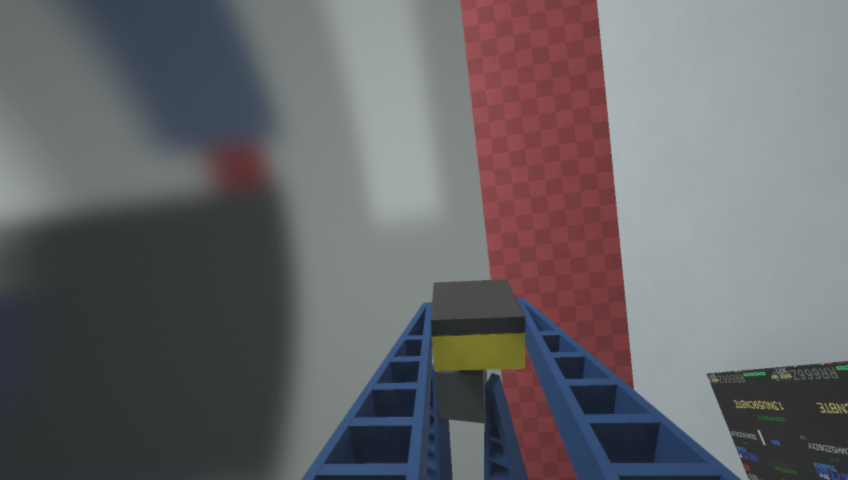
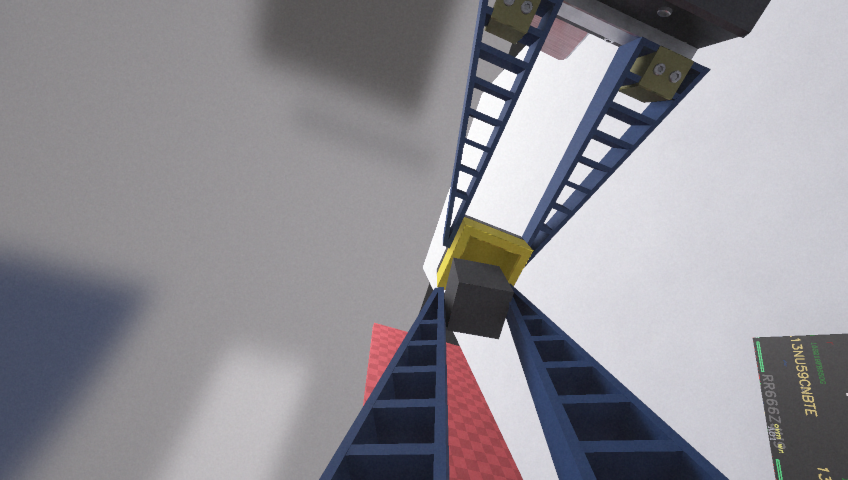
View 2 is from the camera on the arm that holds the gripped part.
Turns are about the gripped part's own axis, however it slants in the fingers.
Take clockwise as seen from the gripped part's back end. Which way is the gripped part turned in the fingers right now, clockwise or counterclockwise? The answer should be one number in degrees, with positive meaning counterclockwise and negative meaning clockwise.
-16
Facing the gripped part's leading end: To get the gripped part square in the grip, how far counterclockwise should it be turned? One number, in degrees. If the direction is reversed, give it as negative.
-16
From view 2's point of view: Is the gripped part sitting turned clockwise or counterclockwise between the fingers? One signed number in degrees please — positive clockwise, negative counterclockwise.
16
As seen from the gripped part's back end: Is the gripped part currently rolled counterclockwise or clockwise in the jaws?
clockwise
